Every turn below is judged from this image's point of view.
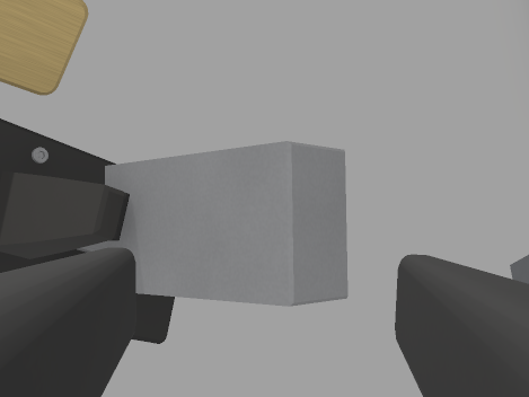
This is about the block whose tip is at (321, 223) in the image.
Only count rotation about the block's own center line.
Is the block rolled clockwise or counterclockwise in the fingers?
counterclockwise
